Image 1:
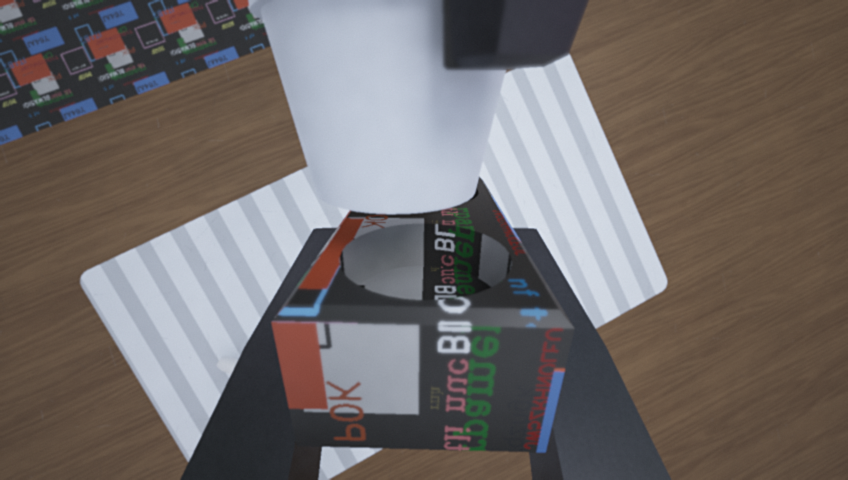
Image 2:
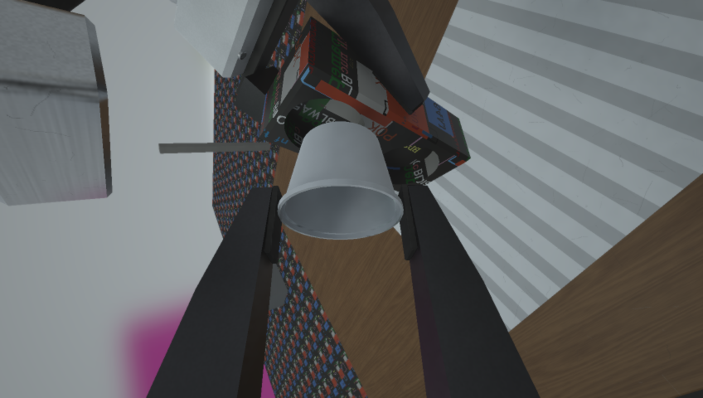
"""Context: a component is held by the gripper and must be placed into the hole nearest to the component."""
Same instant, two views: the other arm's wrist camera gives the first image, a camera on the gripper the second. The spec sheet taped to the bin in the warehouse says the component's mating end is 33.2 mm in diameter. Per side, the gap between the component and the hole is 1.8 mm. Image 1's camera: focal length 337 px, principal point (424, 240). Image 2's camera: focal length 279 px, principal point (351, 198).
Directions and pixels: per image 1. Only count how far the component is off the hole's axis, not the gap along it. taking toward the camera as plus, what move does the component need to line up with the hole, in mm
+4.5 mm

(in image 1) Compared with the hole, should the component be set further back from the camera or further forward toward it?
Further forward

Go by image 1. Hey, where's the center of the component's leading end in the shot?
(397, 187)

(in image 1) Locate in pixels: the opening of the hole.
(425, 253)

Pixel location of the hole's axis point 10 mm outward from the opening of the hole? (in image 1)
(426, 209)

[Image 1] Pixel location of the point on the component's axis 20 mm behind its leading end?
(394, 84)

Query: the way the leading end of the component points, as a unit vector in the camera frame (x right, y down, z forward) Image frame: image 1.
[-0.01, 0.91, 0.41]

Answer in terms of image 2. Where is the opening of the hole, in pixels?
(325, 130)

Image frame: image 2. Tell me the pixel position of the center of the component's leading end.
(340, 149)

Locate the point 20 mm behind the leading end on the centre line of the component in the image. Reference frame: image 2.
(341, 189)

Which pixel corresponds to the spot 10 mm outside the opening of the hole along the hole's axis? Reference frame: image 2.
(324, 147)

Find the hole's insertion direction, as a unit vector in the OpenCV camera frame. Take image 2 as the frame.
[-0.03, -0.88, 0.48]

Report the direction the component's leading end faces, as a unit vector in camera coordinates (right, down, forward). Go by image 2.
[-0.02, -0.87, 0.49]

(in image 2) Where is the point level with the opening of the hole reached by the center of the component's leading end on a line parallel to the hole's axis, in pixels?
(340, 125)

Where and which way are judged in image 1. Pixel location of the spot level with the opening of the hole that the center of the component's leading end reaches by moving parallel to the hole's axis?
(398, 244)
